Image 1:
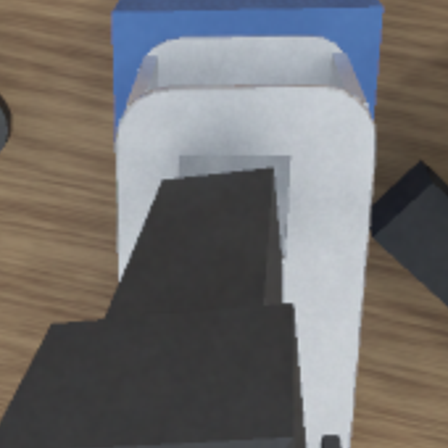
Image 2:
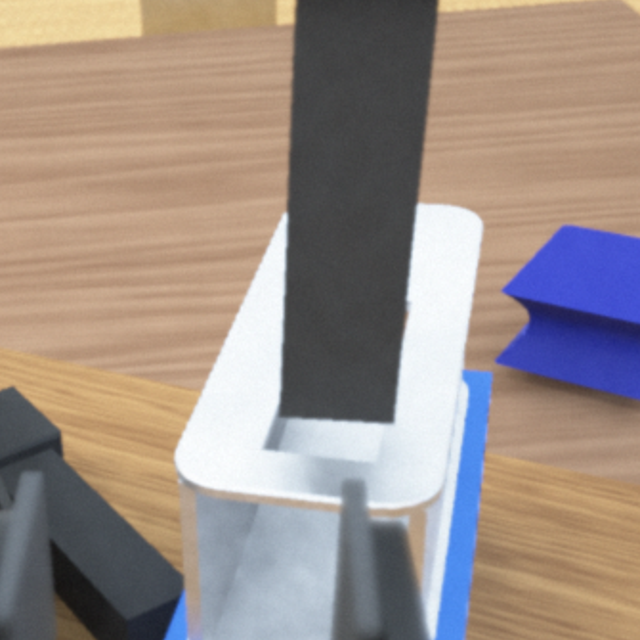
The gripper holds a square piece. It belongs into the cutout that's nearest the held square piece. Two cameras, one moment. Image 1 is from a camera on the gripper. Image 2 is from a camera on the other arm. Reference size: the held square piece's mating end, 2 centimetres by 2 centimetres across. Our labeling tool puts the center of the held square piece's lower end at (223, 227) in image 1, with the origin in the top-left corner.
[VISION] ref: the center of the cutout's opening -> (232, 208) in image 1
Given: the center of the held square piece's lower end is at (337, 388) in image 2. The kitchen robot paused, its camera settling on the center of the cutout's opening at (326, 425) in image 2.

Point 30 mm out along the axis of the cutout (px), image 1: (231, 269)
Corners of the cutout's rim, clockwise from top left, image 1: (178, 155), (290, 155), (285, 259), (178, 258)
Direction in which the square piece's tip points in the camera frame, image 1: [0.18, -0.42, 0.89]
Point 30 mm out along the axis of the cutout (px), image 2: (329, 278)
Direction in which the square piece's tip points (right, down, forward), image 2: [0.06, 0.82, 0.58]
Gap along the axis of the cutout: 7 mm
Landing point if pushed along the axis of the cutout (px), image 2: (336, 423)
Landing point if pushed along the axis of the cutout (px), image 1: (223, 213)
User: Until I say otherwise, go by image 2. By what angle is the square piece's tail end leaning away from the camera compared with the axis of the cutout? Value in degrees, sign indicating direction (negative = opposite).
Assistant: -3
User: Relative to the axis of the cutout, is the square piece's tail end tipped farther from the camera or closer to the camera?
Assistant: Closer
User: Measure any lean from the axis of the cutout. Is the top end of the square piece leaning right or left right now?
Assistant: Right
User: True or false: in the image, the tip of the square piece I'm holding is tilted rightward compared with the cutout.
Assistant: False
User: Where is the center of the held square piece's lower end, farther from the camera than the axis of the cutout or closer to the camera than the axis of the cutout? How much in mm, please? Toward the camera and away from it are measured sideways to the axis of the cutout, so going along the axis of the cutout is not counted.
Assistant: 1 mm farther
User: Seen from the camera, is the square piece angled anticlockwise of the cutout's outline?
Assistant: Yes
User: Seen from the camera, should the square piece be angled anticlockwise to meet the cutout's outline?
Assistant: No
